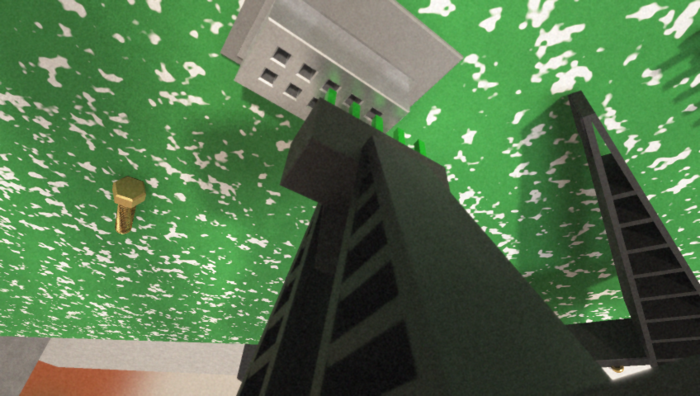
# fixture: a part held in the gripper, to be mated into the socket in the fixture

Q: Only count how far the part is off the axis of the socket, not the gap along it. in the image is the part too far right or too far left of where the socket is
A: too far right

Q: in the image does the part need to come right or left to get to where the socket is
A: left

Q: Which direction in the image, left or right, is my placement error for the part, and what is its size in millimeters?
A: Right, 15.1 mm

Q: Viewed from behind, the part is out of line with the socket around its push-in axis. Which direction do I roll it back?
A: Clockwise

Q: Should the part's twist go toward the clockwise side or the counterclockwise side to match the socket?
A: clockwise

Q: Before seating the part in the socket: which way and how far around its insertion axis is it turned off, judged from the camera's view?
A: counterclockwise 4°

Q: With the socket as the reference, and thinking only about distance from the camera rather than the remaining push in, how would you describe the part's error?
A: Further from the camera than the target

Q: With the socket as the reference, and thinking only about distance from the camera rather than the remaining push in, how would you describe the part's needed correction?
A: Closer to the camera

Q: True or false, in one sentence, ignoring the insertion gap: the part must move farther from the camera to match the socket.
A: False, it must not move farther from the camera.

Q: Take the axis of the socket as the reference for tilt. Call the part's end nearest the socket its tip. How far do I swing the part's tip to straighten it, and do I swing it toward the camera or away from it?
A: 8°, toward the camera
